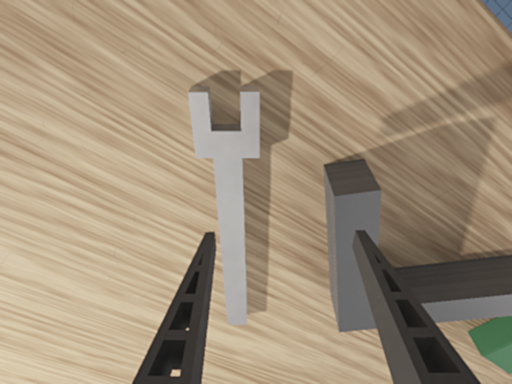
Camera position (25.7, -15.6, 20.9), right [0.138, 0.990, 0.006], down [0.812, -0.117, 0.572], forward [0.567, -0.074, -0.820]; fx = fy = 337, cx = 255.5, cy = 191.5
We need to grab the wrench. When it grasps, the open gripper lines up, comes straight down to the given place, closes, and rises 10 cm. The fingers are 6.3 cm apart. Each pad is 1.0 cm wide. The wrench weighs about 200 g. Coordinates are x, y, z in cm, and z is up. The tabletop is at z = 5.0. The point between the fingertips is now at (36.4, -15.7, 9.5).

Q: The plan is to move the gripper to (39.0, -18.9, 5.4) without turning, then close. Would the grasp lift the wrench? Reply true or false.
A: true

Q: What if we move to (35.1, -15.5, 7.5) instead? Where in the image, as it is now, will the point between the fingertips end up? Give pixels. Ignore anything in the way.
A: (284, 190)

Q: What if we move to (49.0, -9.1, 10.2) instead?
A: (405, 380)
